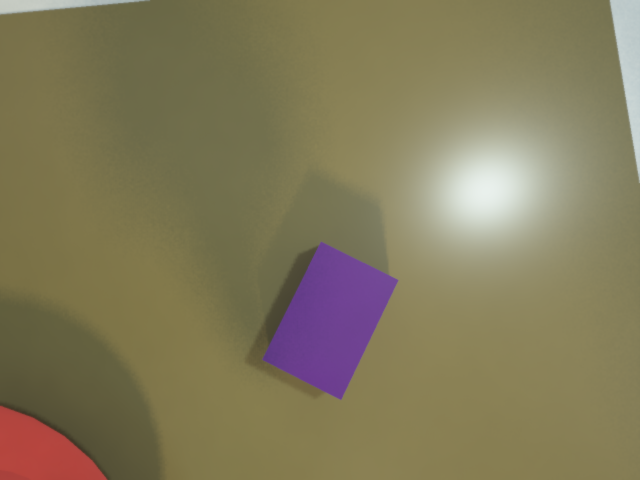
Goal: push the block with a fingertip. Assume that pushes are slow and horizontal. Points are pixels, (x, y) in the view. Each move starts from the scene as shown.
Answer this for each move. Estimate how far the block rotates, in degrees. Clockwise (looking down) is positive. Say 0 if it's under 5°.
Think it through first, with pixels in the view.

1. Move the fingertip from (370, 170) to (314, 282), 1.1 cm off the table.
Center of mass: (330, 316)
Looking along the push, its line passes 1.4 cm right of the center of mass.
Pushing on the right turns it counterclockwise.
Answer: -20

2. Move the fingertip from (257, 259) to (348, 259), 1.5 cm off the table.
Center of mass: (330, 316)
Looking along the push, its line passes 2.7 cm left of the center of mass.
Pushing on the left turns it clockwise.
Answer: 38
